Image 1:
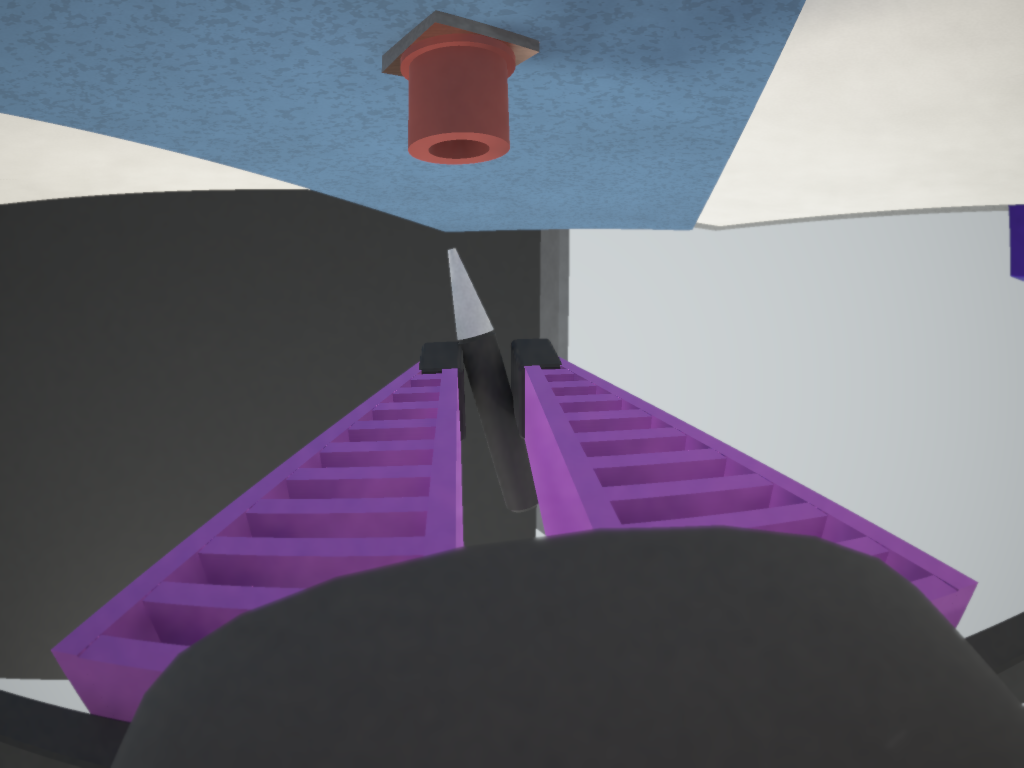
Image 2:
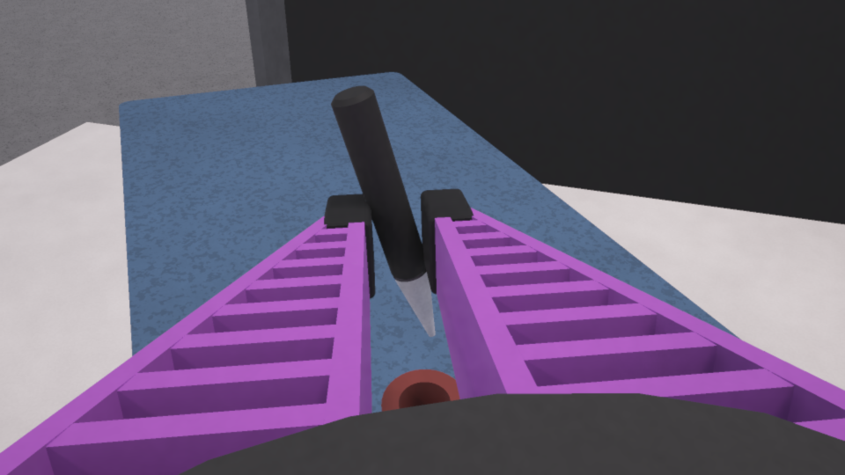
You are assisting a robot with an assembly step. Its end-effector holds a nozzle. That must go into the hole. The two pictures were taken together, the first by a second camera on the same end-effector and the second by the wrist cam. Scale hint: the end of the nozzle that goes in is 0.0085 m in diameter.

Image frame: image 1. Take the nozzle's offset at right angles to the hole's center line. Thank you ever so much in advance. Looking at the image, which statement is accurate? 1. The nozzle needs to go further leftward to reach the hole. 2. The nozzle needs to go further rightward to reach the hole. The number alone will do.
2
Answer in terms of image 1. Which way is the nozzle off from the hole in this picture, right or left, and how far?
Left, 2 mm
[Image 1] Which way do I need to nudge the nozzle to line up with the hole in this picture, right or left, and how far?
Right, 2 mm
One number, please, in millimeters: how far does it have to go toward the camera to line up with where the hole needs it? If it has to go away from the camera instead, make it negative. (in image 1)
+2 mm
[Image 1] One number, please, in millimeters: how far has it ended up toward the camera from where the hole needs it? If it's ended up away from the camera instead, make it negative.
-2 mm
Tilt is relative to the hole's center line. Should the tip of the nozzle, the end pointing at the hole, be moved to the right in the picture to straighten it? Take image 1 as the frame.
Yes
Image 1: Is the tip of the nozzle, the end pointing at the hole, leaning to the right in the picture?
No
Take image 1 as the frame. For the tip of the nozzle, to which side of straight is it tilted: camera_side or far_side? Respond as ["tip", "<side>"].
["tip", "camera_side"]
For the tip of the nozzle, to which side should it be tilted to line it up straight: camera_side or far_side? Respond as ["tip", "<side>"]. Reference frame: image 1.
["tip", "far_side"]
